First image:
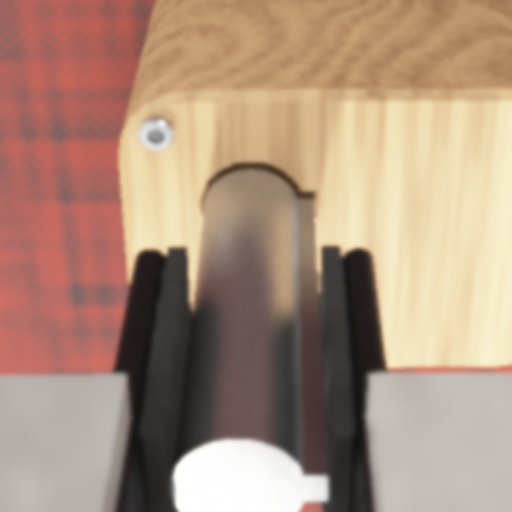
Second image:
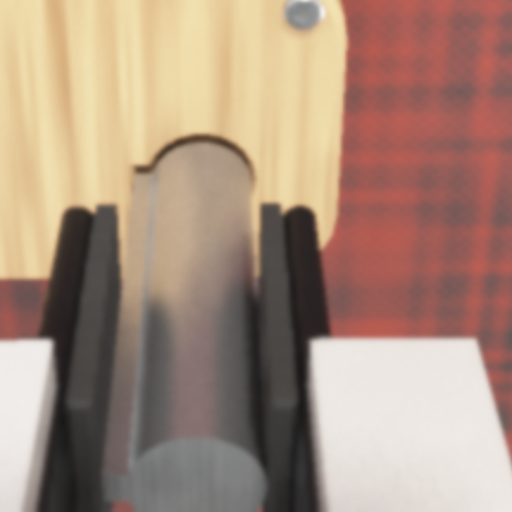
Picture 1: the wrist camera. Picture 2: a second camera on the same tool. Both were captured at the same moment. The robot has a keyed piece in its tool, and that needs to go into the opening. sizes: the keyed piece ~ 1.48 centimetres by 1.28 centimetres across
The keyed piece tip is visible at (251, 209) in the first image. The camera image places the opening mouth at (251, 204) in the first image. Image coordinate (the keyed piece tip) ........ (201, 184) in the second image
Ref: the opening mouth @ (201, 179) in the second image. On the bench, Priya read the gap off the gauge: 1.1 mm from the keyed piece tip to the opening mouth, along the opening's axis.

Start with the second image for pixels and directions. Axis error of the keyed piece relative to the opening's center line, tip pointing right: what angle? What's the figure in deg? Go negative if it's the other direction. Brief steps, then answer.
Tip at (201, 184)
30 mm back along its center line: (198, 368)
If it were straight, that would be at (197, 368)
The difference has a component of 0.4 px right
At about 9.8 px/mm, that's 0.4 / 9.8 = 0.0 mm
Its tail end leans asin(0.0 / 30) = 0° that way
Answer: 0
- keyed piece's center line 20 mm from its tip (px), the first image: (246, 313)
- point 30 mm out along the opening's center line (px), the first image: (244, 370)
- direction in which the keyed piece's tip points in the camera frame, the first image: [-0.01, -0.42, 0.91]
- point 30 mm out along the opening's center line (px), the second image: (197, 359)
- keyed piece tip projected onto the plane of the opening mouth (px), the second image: (201, 179)
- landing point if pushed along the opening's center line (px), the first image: (251, 204)
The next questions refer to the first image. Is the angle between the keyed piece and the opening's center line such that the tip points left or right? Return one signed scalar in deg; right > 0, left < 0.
0
